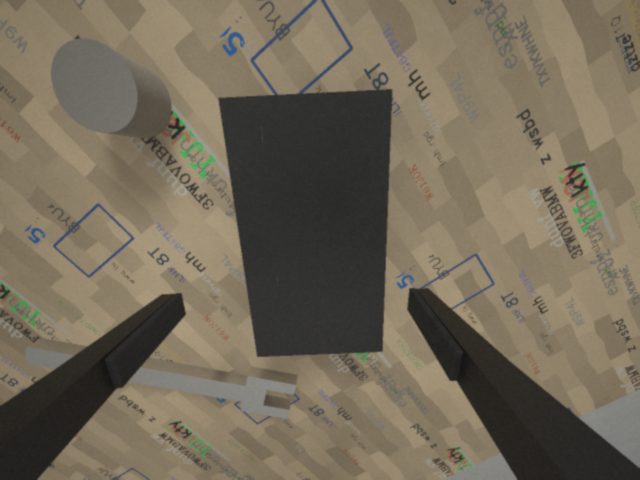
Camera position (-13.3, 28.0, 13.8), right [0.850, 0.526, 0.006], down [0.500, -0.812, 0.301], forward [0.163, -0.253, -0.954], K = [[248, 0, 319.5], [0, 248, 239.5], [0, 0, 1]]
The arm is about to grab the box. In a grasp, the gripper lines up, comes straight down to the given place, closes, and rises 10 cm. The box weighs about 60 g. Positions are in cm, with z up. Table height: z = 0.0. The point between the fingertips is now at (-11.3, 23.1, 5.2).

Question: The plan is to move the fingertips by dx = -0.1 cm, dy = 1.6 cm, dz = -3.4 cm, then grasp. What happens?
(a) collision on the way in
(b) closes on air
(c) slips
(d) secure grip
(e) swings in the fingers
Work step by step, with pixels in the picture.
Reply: Open fingertips: (227, 242) and (401, 239)
Their height above the table: 1.8 cm
Way in: clear.
The fingers overlap it by 1.0 cm from their tips.
Width at the pads: 6.8 cm
Once gripped, the pads press on it head-on.
Weight: about 60 g
Center of mass: (314, 236), 0.1 cm horizontally from the middle of where it's gripped
The pads can hold that.
Answer: d
